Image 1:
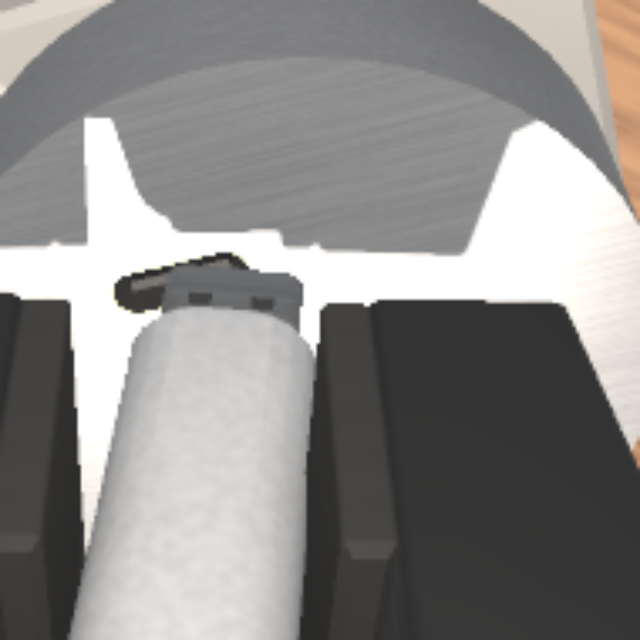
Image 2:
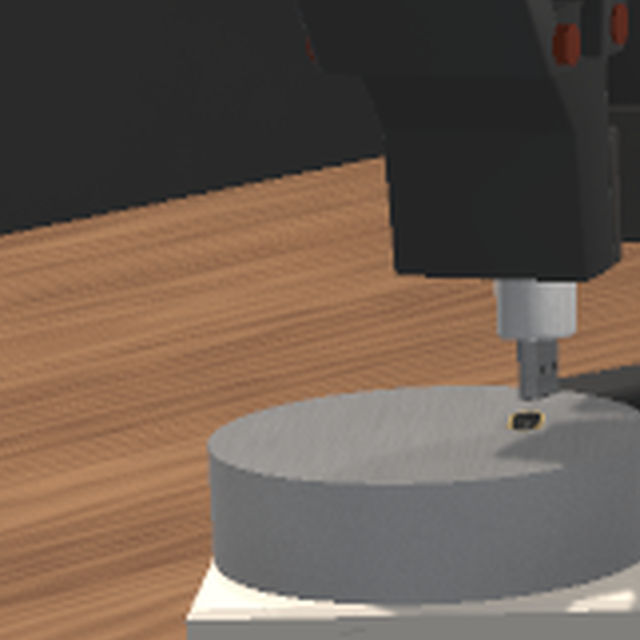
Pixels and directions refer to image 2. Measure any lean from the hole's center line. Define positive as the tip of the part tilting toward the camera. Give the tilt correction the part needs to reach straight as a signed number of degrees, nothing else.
-5.9
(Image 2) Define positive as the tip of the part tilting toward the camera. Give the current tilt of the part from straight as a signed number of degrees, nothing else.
5.9
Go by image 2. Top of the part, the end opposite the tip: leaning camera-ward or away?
Away
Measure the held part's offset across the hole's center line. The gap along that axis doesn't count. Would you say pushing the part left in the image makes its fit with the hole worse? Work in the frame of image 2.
No
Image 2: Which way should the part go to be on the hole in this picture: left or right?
left
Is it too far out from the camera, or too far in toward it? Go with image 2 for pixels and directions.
Too far in toward the camera, 4.3 mm.
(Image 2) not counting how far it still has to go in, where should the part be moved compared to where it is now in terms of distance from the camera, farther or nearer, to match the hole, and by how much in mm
farther, 4.3 mm
